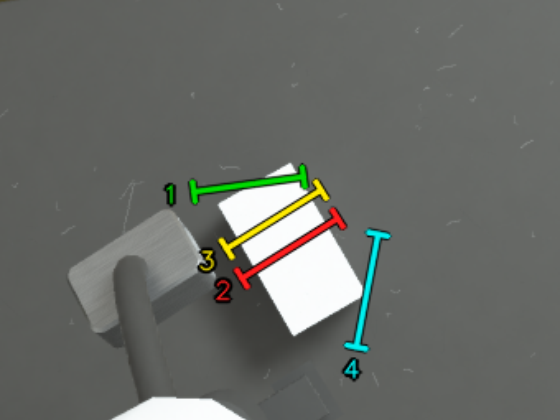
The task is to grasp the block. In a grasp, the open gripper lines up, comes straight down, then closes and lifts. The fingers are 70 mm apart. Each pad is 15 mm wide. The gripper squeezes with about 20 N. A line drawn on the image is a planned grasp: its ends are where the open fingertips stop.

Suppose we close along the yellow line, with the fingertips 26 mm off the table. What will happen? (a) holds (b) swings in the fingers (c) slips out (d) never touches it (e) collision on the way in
a
